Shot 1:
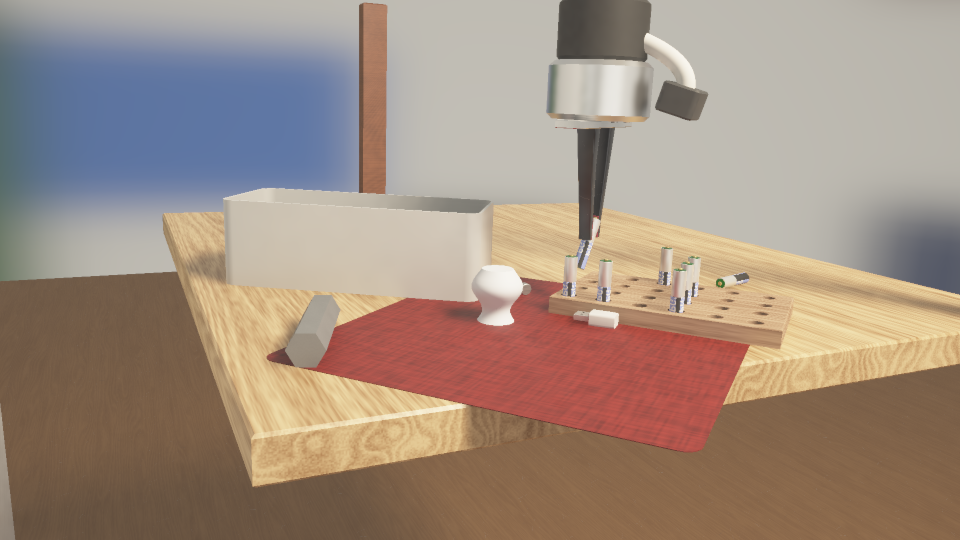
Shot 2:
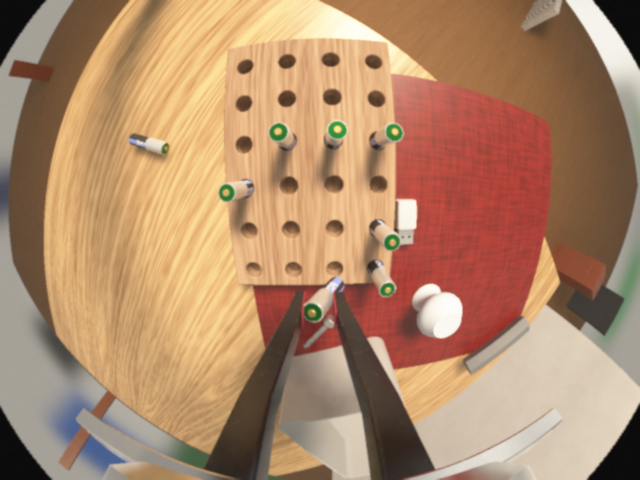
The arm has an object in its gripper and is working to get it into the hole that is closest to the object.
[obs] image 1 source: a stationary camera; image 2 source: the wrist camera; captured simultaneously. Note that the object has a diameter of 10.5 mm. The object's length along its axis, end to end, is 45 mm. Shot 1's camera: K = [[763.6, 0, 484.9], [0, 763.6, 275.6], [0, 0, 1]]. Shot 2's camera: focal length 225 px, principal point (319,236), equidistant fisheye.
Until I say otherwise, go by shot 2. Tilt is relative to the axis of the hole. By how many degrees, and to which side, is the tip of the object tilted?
17° to the right
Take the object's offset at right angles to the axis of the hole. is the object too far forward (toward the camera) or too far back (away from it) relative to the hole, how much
too far back, 3 mm
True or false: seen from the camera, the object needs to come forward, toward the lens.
True
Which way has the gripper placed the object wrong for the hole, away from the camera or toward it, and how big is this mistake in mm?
Away from the camera, 3 mm.
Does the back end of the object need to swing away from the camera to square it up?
Yes
